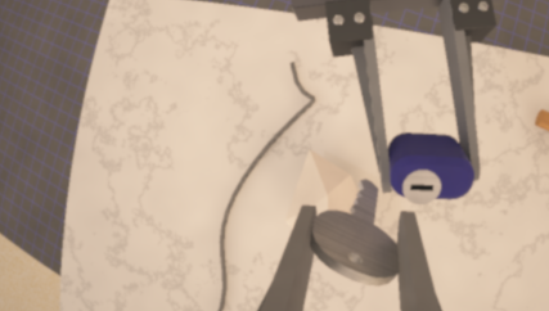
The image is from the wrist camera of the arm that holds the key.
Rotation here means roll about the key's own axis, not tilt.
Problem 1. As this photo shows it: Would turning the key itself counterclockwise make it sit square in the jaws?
yes
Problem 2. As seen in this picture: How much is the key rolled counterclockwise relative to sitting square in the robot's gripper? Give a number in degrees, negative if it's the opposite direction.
-22.8
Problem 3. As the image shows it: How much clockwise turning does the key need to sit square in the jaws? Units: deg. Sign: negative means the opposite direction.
-22.8
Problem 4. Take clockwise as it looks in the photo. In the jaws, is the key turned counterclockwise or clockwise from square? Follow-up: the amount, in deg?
22.8° clockwise
